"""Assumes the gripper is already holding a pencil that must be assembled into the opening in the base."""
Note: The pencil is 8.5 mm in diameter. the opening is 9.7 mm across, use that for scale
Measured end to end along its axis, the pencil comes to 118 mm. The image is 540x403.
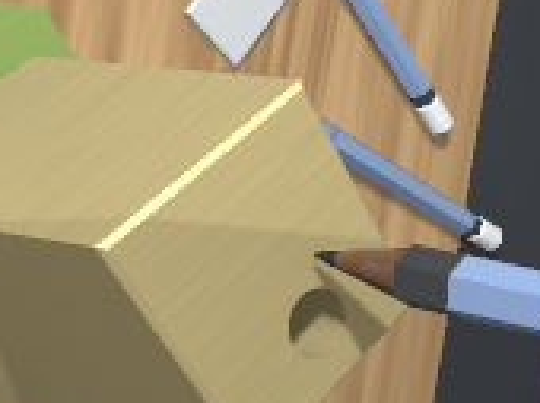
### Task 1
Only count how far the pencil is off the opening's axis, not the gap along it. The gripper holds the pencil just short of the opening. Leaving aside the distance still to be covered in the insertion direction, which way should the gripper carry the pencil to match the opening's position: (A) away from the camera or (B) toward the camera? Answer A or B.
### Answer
A
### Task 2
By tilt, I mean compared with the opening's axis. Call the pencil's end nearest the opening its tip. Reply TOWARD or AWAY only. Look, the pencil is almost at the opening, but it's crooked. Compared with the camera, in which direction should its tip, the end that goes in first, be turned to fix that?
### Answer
AWAY
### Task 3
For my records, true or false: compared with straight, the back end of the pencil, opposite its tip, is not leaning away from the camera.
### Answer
False
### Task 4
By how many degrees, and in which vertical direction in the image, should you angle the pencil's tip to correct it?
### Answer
3.0° down
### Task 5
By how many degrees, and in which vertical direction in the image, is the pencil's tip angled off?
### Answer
3.0° up
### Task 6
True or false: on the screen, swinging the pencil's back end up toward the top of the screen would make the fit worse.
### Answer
False
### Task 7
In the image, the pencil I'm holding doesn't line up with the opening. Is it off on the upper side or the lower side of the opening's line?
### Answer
upper
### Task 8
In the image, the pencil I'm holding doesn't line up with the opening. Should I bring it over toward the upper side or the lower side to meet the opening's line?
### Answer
lower
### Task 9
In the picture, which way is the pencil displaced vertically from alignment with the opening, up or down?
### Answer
Up
